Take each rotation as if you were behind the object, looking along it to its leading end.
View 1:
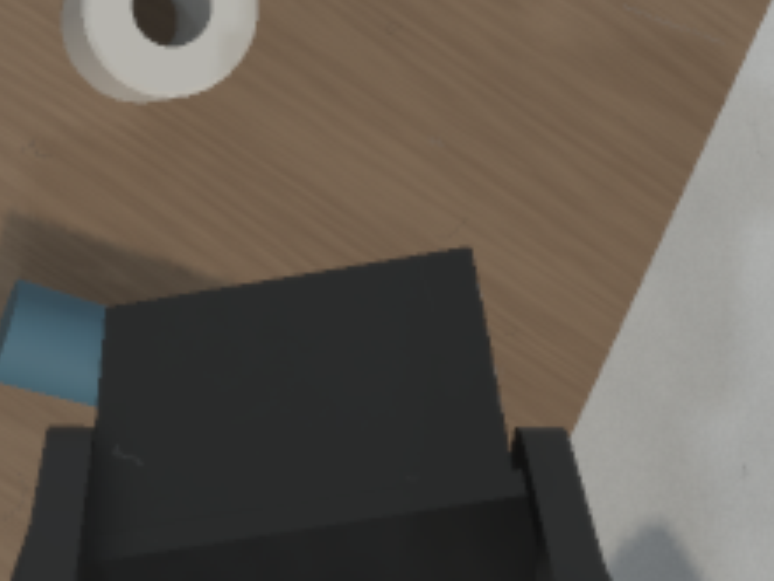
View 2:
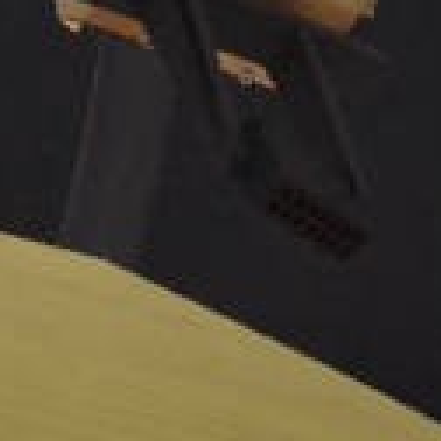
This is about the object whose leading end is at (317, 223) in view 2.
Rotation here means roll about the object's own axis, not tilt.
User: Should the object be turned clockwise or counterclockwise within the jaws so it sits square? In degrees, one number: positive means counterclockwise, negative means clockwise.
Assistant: -13
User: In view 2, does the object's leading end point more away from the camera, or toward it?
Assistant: Toward
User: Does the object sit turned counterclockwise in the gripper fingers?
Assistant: Yes
